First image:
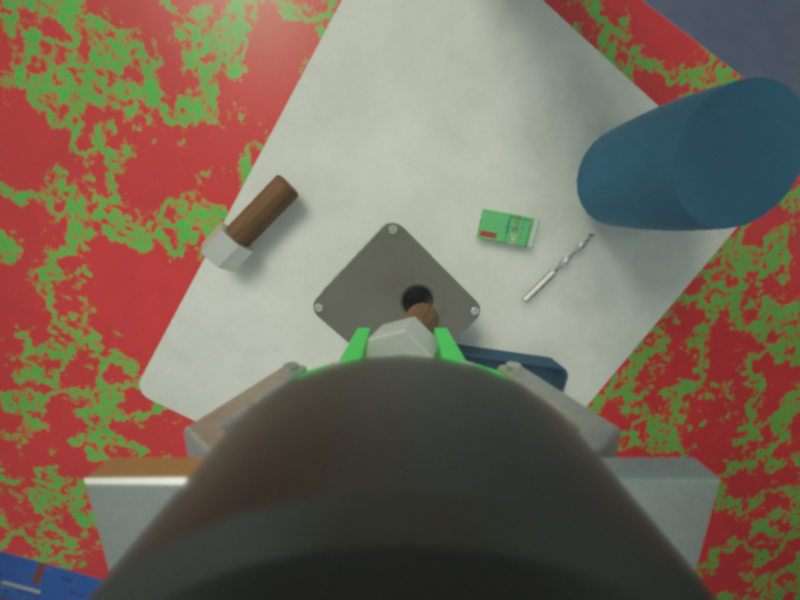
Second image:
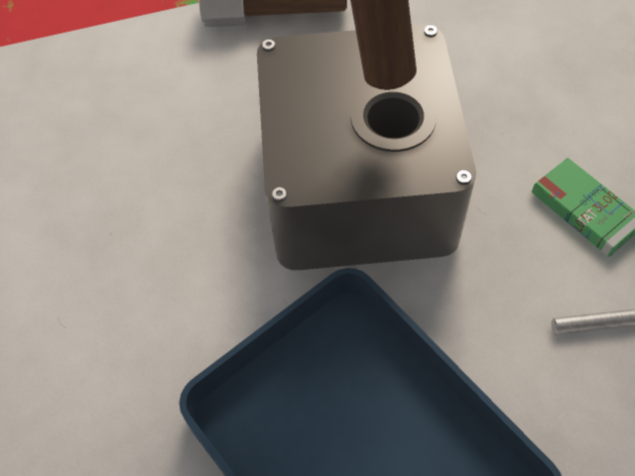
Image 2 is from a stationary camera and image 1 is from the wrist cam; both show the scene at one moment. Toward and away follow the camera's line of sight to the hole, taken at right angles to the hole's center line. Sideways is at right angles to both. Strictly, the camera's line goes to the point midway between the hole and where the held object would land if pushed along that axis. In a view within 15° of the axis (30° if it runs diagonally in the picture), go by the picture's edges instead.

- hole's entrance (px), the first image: x=418, y=302
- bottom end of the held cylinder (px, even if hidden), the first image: x=422, y=318
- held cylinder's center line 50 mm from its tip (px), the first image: x=408, y=344
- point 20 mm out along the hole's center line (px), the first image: x=421, y=310
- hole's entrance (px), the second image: x=393, y=114
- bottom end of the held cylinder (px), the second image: x=390, y=76
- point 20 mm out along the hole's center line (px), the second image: x=396, y=81
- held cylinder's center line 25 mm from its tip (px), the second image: x=382, y=17
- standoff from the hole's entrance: 26 mm
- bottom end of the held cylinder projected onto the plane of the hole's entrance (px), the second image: x=387, y=120
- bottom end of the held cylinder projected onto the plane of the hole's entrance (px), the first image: x=418, y=307

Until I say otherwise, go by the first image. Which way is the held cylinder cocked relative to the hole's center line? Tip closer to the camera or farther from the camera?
farther

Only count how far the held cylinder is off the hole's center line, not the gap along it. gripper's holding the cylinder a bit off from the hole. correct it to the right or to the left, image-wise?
to the right

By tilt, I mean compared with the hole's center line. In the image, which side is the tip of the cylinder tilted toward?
Right

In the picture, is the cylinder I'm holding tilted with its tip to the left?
No

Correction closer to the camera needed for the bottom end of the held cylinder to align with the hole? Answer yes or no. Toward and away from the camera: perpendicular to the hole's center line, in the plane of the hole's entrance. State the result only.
yes

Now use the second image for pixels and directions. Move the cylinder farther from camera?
Yes

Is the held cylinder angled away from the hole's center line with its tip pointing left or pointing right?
right

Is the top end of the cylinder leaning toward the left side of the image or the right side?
Left side

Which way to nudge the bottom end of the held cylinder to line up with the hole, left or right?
right

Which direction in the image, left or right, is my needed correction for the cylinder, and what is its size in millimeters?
Right, 2 mm

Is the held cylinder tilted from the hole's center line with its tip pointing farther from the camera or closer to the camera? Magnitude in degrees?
closer, 11°
